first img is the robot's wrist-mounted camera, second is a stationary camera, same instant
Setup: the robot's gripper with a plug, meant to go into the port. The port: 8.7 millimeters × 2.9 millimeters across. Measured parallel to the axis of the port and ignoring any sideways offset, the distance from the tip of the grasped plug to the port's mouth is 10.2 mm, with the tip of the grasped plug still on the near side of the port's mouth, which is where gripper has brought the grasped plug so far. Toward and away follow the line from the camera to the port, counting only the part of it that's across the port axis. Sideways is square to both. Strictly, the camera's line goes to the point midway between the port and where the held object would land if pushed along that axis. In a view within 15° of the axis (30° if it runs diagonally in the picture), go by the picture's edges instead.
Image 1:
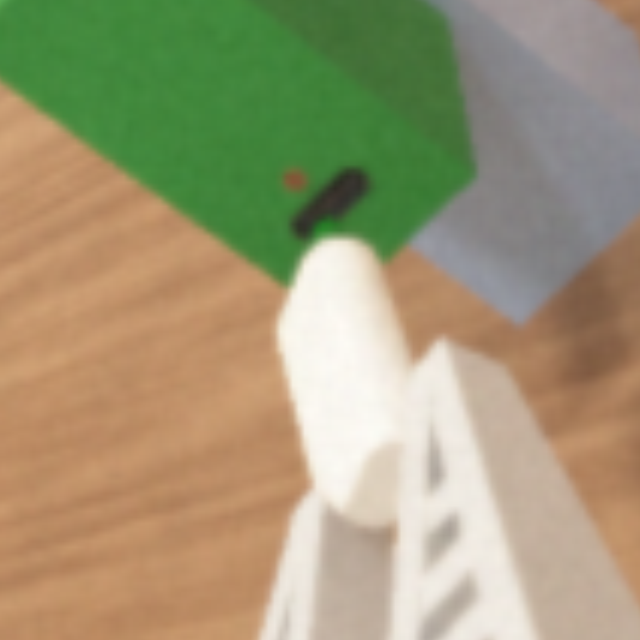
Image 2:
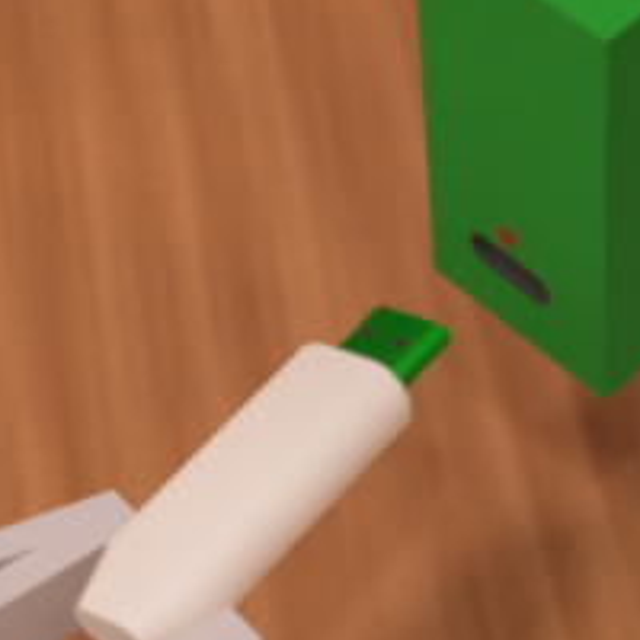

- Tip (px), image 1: (316, 259)
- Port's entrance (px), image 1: (330, 204)
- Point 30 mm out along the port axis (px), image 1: (344, 397)
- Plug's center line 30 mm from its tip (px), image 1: (369, 441)
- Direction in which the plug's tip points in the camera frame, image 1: [-0.19, -0.32, 0.93]
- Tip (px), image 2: (414, 322)
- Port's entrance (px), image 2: (509, 268)
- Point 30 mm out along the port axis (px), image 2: (237, 483)
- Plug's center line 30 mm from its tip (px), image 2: (166, 579)
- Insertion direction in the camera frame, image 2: [0.68, -0.52, 0.51]
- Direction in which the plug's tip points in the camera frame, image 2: [0.58, -0.60, 0.55]
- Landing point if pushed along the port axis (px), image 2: (504, 252)
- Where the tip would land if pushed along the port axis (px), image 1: (313, 199)
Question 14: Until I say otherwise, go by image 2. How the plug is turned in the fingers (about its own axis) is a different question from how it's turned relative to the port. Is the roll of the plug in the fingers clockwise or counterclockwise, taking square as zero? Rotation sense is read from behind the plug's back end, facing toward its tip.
Counterclockwise
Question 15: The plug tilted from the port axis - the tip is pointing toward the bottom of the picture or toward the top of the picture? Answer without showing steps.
Up
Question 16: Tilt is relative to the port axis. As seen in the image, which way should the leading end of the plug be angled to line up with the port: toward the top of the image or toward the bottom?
bottom
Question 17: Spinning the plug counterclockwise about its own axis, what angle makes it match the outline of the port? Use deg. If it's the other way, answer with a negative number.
-20
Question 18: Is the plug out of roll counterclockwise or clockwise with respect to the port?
Counterclockwise
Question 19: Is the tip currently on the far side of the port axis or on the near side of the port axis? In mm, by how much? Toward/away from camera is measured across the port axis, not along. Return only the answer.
Near side, 1.1 mm
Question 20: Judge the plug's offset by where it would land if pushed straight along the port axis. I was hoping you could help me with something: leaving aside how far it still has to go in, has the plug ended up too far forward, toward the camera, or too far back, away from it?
forward
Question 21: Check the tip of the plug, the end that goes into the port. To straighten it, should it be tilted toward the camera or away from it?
Toward the camera
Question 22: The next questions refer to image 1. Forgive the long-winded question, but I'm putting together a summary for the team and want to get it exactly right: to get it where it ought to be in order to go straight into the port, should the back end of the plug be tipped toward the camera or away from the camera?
Away
